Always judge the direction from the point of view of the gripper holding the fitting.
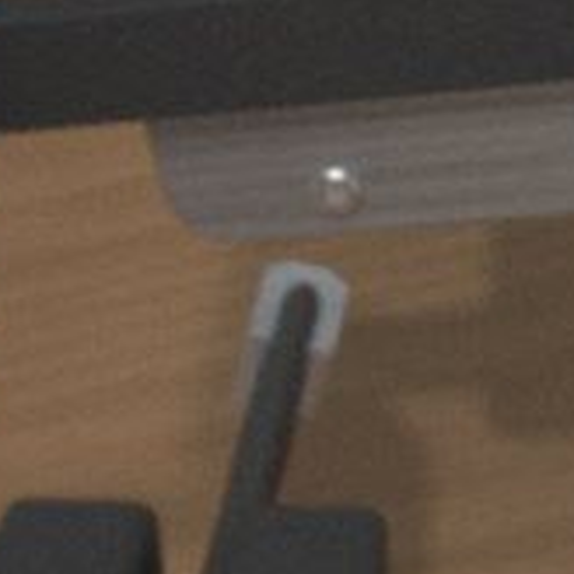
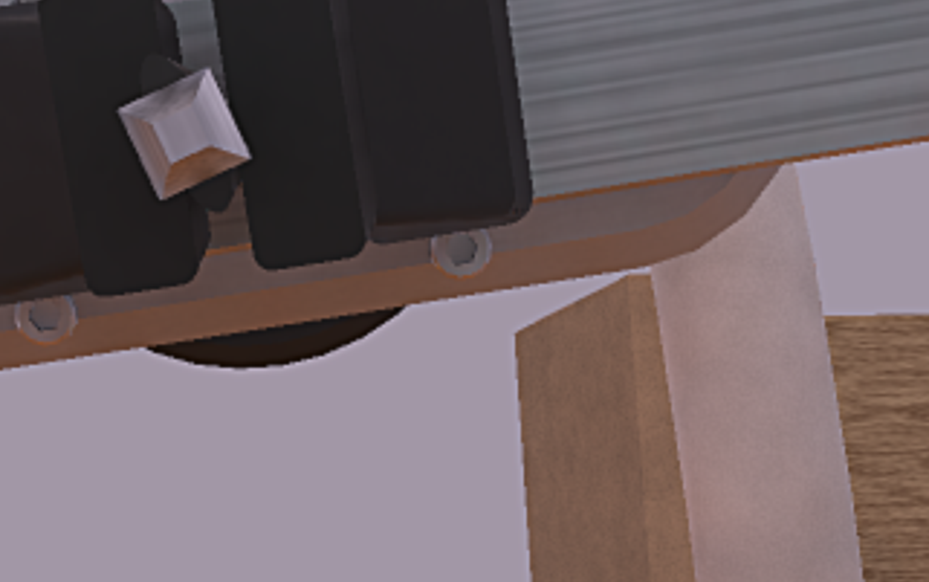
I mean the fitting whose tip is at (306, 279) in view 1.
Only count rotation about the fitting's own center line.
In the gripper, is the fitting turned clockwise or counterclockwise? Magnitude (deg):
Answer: 16° clockwise
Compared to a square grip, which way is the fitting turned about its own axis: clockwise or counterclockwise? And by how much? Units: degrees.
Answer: 16° clockwise
